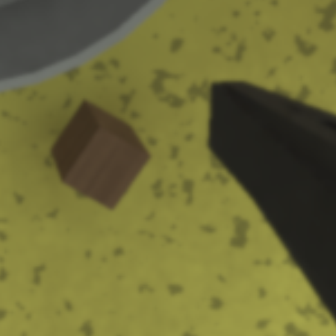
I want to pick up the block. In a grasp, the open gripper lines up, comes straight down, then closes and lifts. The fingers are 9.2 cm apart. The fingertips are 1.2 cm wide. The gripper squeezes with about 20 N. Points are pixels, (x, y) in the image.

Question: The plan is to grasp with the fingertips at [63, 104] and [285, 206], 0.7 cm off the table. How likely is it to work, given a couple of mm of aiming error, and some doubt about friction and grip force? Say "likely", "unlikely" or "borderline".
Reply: borderline
